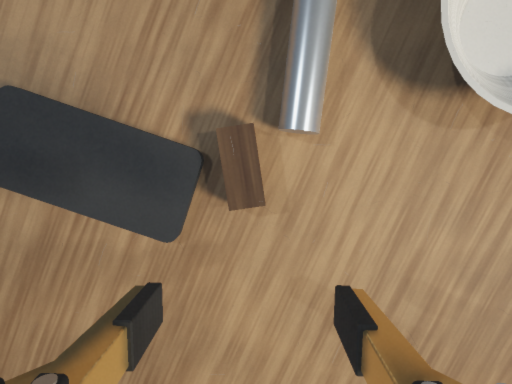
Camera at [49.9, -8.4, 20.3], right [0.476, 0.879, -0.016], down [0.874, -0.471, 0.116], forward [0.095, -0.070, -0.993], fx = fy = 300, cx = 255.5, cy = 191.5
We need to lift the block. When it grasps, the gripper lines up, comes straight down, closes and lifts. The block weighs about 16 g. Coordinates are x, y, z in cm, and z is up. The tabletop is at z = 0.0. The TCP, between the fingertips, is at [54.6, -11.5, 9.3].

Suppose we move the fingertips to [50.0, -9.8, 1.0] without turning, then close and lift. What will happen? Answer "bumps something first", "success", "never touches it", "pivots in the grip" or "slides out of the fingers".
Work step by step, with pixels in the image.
Open fingertips: [190, 167] and [293, 168]
Their height above the table: 1.0 cm
Way in: clear.
The fingers overlap it by 1.3 cm from their tips.
Width at the pads: 2.4 cm
Once gripped, the pads press on it head-on.
Weight: about 16 g
Center of mass: [242, 167], 0.1 cm horizontally from the middle of where it's gripped
The pads can hold that.
Answer: success
